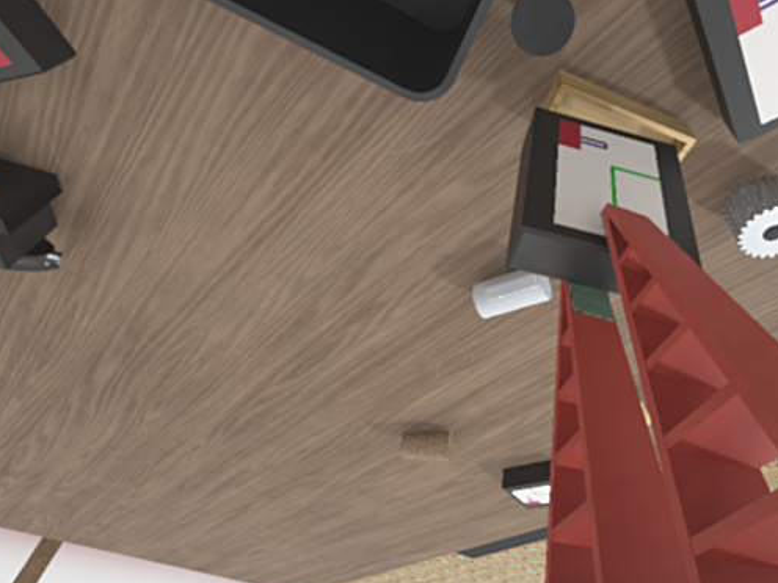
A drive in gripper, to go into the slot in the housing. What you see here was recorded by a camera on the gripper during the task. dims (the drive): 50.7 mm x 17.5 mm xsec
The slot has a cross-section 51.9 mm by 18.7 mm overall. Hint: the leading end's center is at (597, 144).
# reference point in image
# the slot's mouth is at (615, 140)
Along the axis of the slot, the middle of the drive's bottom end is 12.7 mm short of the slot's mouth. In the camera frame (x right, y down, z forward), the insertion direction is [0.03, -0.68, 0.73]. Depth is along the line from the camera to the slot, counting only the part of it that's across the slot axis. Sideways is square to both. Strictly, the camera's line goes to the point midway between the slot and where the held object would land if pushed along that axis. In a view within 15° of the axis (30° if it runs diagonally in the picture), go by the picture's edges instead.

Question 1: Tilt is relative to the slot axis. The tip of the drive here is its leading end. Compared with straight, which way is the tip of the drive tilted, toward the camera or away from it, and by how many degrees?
Toward the camera, 4.3°
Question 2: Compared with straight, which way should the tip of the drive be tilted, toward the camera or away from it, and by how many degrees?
Away from the camera, 4.3°
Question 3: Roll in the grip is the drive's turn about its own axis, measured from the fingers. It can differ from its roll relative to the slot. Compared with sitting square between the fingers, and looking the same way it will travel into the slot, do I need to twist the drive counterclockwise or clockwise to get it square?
clockwise
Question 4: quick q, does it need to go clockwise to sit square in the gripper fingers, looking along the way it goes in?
yes
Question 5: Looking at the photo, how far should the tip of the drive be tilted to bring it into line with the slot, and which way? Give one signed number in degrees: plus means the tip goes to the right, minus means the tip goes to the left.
-7.0°
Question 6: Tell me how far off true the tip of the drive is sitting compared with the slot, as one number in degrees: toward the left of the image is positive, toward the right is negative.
-7.0°
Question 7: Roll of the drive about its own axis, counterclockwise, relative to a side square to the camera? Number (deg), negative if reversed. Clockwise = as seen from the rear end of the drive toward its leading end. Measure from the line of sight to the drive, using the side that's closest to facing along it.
-23.9
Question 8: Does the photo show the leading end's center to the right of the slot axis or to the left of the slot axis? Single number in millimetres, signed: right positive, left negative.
-6.6
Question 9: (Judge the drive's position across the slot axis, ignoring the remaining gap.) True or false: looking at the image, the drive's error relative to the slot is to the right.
False
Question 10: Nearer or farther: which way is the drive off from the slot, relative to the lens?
Nearer
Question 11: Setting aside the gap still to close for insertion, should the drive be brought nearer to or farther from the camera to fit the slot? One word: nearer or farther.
farther
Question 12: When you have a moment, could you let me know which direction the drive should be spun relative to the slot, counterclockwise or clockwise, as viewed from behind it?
Clockwise
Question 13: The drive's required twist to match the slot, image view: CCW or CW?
CW
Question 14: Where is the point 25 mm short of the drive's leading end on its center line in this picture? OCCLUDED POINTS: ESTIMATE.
(598, 191)
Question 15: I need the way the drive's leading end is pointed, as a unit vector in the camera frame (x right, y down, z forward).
[0.12, -0.76, 0.64]
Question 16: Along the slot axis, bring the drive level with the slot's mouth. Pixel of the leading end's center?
(592, 127)
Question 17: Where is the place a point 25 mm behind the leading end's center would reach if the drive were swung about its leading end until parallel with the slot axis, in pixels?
(606, 184)
